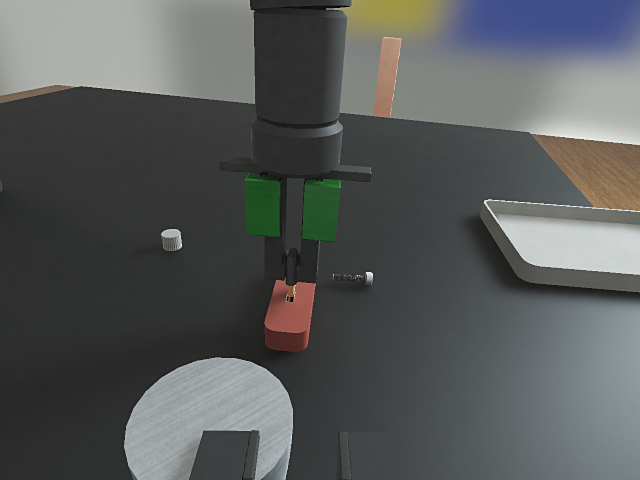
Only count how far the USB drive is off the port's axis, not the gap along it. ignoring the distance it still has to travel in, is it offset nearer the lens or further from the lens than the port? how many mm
further from the lens, 4 mm

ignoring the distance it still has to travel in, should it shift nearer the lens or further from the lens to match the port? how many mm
nearer the lens, 4 mm

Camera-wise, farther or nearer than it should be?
Farther
